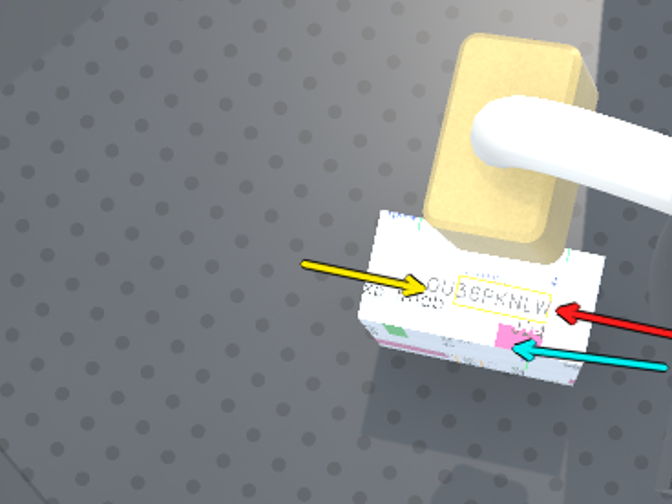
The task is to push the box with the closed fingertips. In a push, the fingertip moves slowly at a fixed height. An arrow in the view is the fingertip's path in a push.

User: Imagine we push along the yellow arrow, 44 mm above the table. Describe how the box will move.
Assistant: It slides along with almost no turn.
